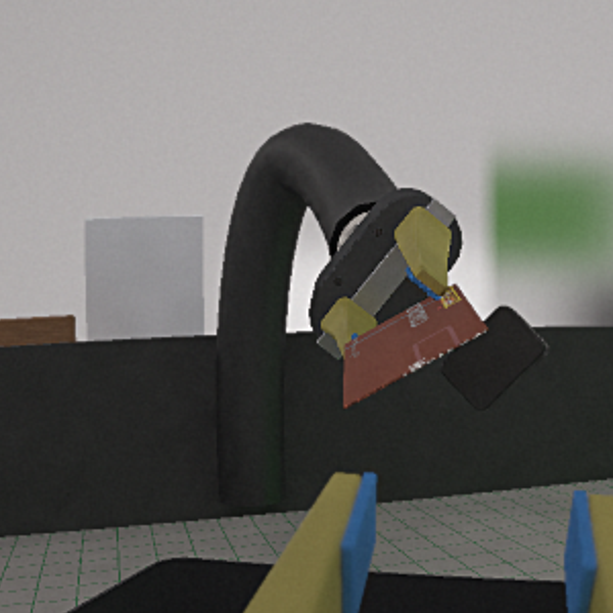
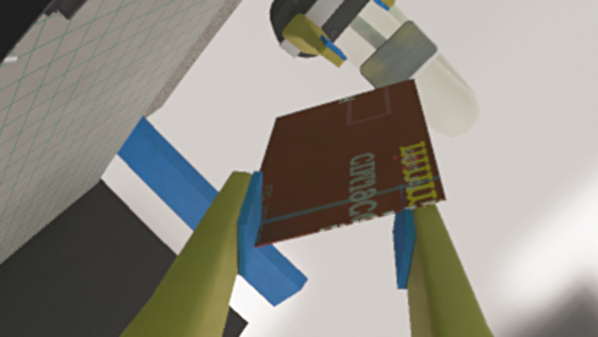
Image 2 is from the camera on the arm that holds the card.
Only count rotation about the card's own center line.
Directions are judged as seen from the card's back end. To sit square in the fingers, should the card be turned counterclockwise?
no
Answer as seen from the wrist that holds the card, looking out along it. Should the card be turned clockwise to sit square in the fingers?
yes
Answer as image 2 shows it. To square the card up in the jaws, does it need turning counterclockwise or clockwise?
clockwise
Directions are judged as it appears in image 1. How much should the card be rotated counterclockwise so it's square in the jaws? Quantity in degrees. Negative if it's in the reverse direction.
22
